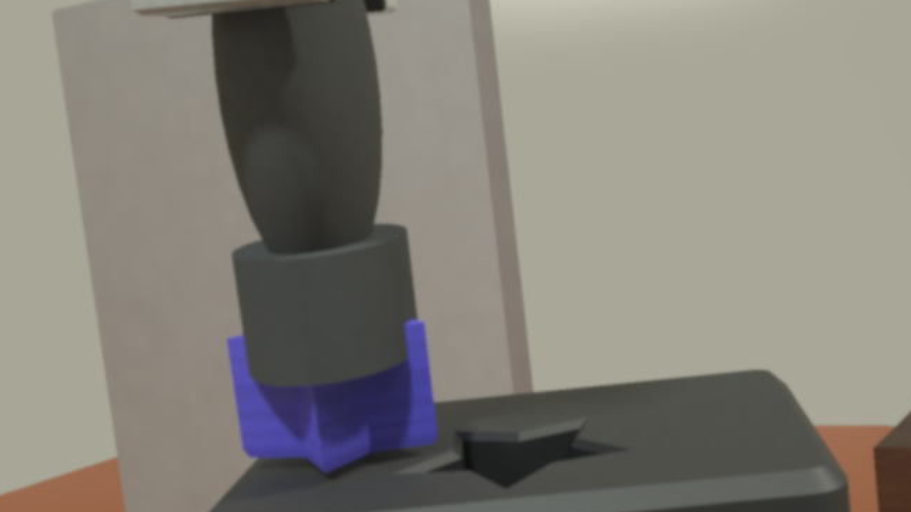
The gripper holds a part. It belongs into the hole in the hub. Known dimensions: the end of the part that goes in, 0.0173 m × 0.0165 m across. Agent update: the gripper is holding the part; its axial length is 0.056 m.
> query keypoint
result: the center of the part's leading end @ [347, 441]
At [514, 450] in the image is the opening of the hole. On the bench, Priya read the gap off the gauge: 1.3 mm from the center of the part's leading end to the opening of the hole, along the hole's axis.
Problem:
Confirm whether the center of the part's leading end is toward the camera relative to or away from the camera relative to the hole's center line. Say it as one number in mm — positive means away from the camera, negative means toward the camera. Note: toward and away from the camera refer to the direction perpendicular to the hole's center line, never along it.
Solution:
6.5
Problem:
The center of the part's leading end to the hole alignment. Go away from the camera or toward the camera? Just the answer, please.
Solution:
Toward
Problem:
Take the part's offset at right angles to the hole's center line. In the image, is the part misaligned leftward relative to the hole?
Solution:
Yes
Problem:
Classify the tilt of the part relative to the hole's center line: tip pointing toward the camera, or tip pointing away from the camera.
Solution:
Away
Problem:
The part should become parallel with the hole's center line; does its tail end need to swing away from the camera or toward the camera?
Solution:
Away
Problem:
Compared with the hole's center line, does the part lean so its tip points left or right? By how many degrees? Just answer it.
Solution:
Left, 0.7°
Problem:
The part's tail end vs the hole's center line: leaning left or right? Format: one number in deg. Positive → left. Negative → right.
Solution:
-0.7
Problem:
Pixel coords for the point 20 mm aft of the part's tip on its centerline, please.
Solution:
[318, 221]
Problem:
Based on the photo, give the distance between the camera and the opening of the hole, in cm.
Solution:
10.9 cm
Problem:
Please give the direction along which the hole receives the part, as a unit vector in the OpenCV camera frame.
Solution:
[0.11, 0.98, 0.16]
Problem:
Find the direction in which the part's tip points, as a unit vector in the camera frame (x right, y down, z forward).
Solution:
[0.09, 0.98, 0.19]
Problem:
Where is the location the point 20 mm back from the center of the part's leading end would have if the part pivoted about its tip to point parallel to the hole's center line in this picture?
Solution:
[316, 220]
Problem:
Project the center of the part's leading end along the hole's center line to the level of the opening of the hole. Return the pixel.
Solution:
[349, 454]
